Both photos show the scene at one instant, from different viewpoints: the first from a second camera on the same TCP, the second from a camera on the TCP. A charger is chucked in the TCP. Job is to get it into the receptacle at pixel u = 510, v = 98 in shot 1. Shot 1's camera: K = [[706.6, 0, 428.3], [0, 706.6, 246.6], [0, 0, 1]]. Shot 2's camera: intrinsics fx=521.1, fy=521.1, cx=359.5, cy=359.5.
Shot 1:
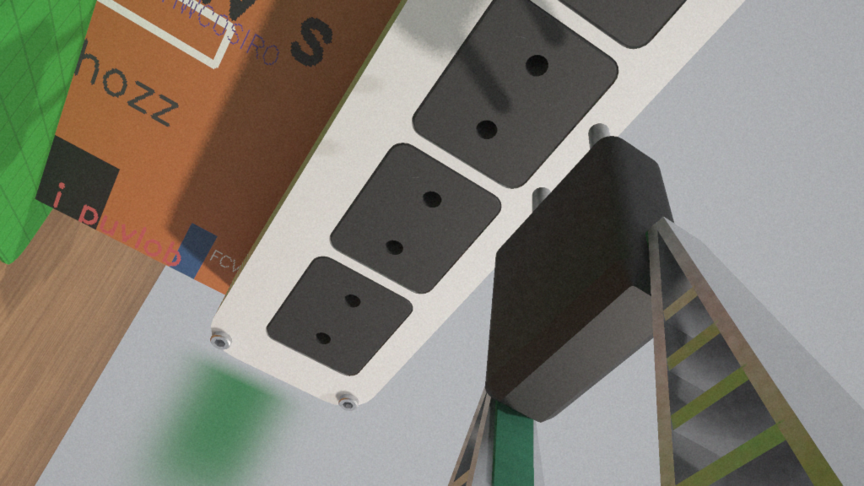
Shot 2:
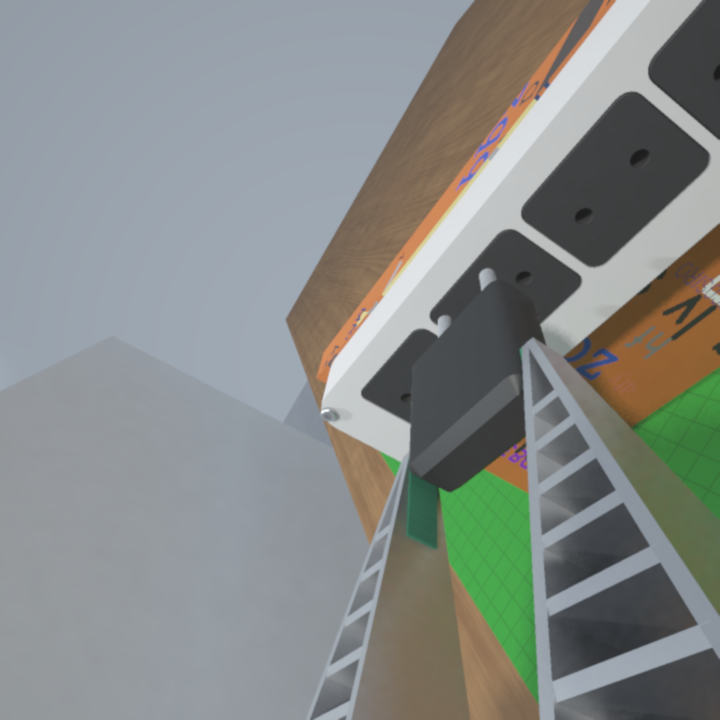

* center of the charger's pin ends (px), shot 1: (569,164)
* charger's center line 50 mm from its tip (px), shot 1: (579,323)
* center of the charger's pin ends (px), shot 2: (465,298)
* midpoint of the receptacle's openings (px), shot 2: (502,300)
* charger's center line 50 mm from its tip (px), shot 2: (478,420)
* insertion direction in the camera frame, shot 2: [0.11, -0.61, 0.79]
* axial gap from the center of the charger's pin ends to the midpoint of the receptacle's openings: 14 mm
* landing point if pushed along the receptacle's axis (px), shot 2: (463,275)
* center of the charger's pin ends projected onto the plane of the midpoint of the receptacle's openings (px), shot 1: (566,133)
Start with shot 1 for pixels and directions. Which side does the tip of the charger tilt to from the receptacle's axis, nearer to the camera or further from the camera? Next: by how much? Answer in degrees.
further, 1°
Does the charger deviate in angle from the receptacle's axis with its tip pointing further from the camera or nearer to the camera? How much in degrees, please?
further, 1°
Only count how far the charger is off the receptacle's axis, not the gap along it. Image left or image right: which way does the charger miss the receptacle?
Image right
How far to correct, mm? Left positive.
12 mm
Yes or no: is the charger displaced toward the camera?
No
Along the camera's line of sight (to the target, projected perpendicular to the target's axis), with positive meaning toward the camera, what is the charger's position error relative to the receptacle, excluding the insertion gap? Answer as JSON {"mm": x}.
{"mm": -9}
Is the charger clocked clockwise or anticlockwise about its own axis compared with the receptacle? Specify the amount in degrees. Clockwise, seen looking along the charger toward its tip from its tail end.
0°
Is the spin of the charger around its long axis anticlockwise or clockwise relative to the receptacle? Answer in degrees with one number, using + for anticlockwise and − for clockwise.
0
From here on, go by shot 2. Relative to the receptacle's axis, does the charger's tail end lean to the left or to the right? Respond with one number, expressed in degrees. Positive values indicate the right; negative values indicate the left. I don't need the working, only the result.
0
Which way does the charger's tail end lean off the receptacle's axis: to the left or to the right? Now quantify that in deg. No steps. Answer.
0°
